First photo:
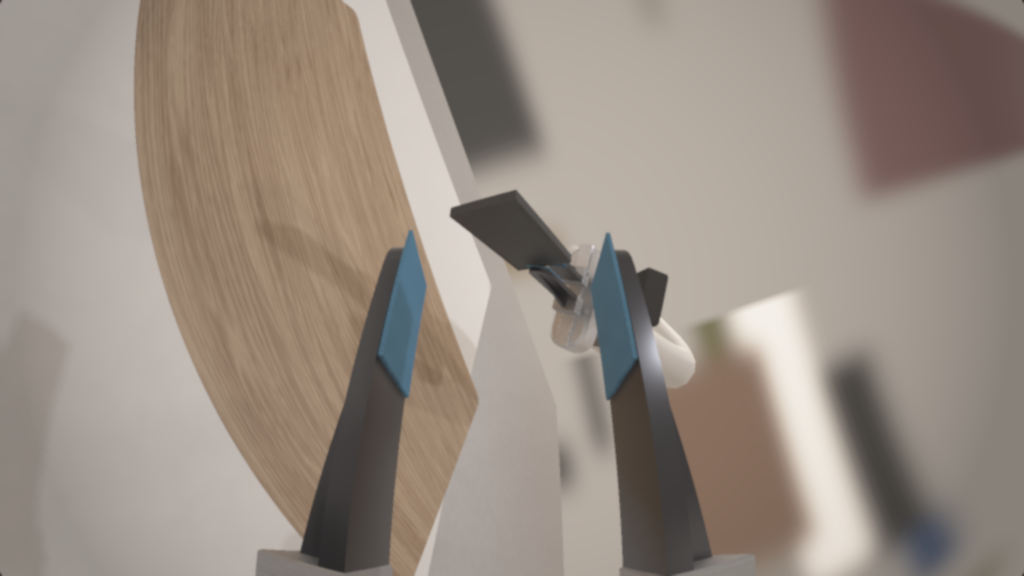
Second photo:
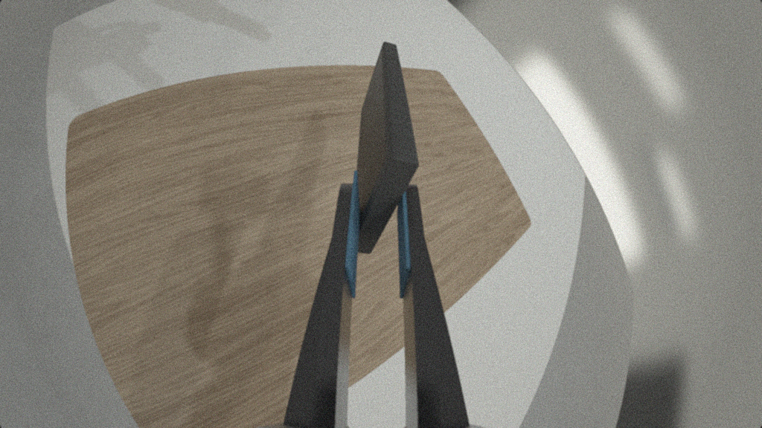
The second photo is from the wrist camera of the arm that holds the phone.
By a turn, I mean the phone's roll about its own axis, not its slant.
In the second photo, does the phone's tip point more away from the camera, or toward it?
Away
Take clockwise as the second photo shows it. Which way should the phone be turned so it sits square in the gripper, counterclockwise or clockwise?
Counterclockwise
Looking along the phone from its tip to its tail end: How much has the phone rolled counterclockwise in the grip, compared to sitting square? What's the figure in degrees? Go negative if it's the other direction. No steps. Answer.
16
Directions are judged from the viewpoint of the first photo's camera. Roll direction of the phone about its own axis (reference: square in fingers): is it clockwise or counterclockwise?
Counterclockwise
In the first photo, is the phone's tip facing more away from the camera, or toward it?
Toward
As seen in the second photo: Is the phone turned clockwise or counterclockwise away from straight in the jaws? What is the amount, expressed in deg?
Clockwise, 16 degrees
